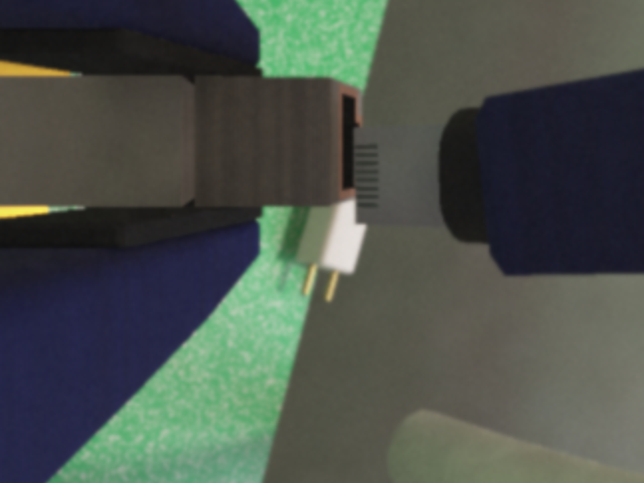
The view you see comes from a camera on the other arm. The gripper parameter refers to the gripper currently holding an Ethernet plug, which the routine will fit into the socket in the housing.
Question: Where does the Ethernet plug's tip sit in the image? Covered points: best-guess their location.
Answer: [371, 175]
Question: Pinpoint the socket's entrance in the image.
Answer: [348, 142]
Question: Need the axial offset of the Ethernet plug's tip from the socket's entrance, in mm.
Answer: 3.5 mm
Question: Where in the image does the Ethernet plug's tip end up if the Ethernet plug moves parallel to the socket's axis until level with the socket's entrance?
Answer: [342, 175]
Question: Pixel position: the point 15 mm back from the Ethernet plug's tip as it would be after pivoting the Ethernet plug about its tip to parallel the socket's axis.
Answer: [492, 175]
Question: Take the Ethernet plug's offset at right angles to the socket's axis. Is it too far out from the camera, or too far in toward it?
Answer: Too far in toward the camera, 2.7 mm.
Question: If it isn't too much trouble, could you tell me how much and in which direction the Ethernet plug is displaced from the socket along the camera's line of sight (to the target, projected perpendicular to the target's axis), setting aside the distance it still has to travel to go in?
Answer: 2.7 mm toward the camera
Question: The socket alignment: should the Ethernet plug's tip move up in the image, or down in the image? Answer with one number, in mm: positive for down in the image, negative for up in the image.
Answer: -4.1
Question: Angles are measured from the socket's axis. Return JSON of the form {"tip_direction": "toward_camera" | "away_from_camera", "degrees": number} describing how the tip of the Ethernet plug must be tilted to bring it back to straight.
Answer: {"tip_direction": "toward_camera", "degrees": 29}
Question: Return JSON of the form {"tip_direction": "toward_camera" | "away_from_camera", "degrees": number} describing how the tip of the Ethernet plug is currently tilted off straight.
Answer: {"tip_direction": "away_from_camera", "degrees": 29}
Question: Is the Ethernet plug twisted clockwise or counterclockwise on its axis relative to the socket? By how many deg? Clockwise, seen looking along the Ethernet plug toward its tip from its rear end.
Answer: 0 degrees
